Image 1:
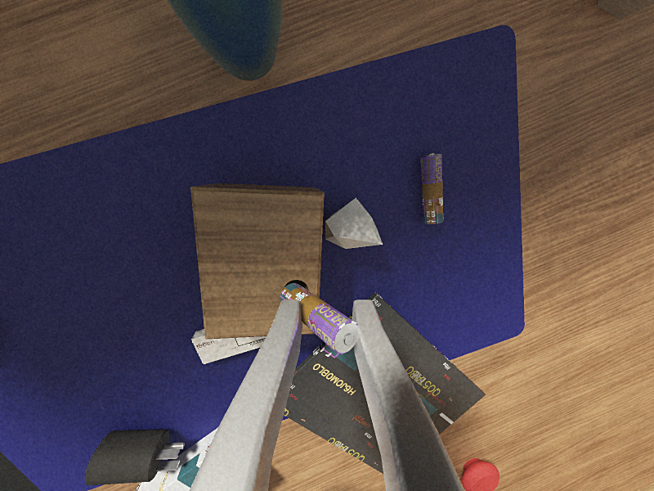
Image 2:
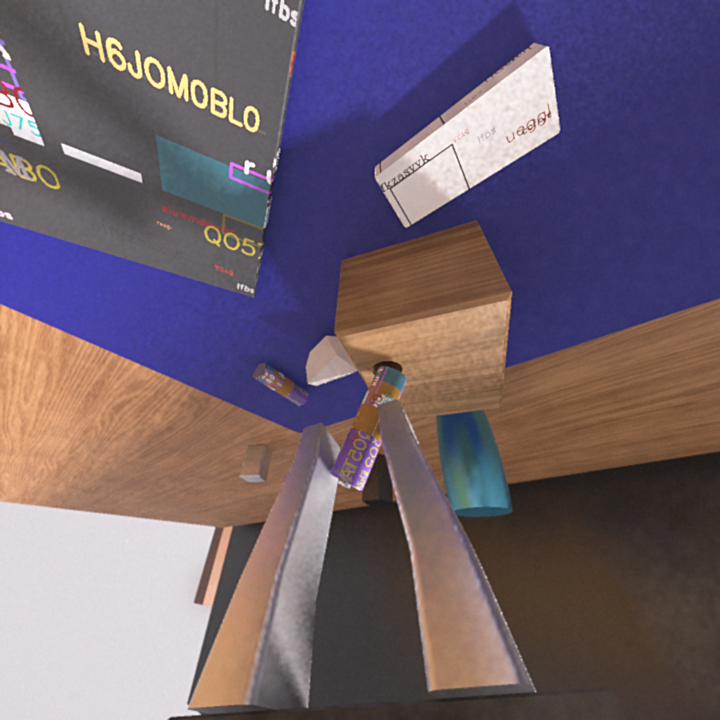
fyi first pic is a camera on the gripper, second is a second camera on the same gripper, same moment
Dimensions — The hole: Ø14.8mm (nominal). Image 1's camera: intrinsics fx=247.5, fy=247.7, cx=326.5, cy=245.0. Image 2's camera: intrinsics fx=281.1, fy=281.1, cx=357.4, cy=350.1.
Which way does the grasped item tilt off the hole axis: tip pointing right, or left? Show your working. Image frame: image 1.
Tip at (291, 294)
50 mm back along its center line: (347, 338)
If it were straight, that would be at (293, 356)
The difference has a component of 56.2 px right
At about 2.53 px/mm, that's 56.2 / 2.53 = 22.2 mm
Its back end leans asin(22.2 / 50) = 26° that way, so its tip points left
=> Left
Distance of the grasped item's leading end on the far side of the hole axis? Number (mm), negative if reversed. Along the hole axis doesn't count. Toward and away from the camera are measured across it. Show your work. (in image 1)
Image 1: tip at (291, 294), hole at (295, 291)
Image 2: tip at (392, 373), hole at (386, 370)
Let g be the gap along the axis, d the offset away from image 1's camera, and s the offset to the right in image 1
s ≈ -2.6 mm
In image 1 it looks 1.7 mm out along the axis: 0.45 g + 0.89 d + 0.02 s = 1.7
In image 2 it looks 1.9 mm out along the axis: 0.82 g - 0.54 d + 0.16 s = 1.9
Solving: g = 3.1 mm, d = 0.4 mm
=> +0.4
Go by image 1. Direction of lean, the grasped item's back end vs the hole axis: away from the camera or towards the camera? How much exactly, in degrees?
Towards, 2°
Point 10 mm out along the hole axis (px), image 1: (296, 299)
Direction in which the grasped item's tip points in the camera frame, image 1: [-0.57, -0.19, 0.80]
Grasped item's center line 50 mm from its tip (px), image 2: (345, 482)
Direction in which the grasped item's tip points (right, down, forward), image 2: [0.42, -0.82, 0.39]
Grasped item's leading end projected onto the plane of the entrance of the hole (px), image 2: (392, 368)
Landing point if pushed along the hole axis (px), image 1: (291, 292)
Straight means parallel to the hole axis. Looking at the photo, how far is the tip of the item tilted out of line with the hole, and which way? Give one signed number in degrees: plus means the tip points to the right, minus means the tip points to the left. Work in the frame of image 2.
25°
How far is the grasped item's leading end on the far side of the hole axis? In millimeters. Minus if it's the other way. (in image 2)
-1.1
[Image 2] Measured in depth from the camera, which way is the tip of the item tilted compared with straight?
Toward the camera
